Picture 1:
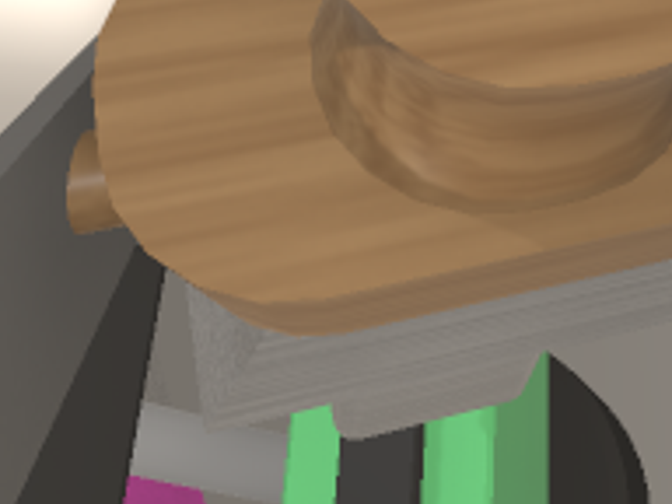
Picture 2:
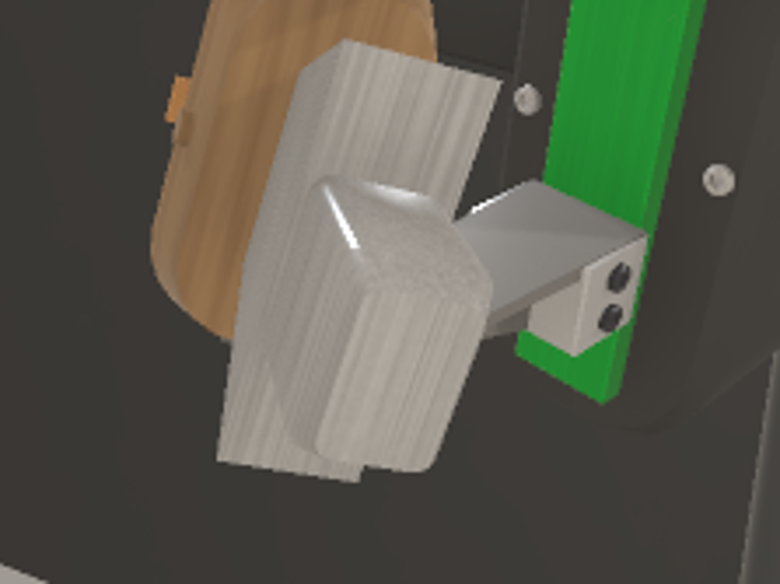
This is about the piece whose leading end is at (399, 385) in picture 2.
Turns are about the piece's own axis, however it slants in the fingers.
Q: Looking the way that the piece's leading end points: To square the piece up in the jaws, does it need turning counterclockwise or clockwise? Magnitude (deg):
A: 16° clockwise
